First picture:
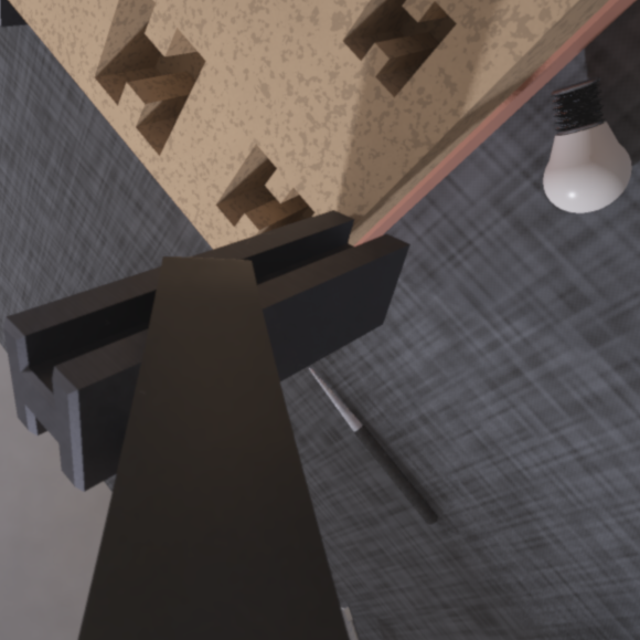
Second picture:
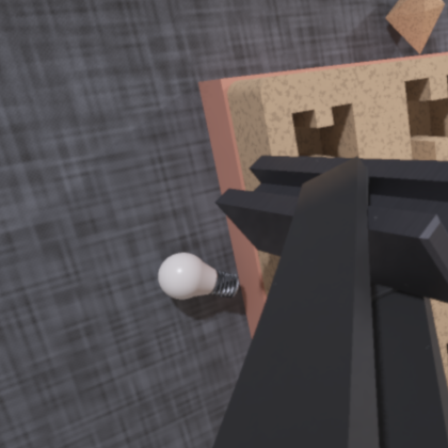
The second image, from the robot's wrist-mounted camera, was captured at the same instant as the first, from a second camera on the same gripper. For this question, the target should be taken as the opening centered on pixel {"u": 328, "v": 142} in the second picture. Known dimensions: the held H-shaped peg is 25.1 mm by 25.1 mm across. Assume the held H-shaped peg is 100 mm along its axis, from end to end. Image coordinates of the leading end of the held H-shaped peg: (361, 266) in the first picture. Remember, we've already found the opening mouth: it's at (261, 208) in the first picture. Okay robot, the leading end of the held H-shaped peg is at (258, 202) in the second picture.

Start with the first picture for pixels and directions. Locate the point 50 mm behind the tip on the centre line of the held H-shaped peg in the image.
(235, 321)
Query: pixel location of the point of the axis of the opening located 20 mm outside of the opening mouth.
(221, 227)
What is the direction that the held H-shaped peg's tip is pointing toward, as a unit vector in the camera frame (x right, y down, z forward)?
[0.75, -0.34, 0.56]
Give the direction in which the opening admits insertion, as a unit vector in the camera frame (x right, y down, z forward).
[0.67, -0.43, 0.61]
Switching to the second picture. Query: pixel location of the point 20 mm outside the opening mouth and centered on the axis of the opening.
(354, 145)
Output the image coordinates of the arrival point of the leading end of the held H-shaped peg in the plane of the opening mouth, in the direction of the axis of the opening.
(254, 201)
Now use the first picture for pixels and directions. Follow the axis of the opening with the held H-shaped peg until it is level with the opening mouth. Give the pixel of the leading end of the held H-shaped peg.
(366, 262)
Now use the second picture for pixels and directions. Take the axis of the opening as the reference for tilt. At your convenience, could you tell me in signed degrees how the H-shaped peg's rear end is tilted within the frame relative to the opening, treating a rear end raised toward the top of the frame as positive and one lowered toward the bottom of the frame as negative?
+4°
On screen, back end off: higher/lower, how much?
Higher, 4°
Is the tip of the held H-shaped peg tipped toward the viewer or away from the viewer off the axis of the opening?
toward
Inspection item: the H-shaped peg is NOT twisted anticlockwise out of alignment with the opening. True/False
False
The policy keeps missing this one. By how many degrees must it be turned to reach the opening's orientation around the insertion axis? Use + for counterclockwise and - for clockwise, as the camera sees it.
-30°
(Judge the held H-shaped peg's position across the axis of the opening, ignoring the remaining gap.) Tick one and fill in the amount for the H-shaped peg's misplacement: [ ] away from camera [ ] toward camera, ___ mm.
Toward camera, 27 mm
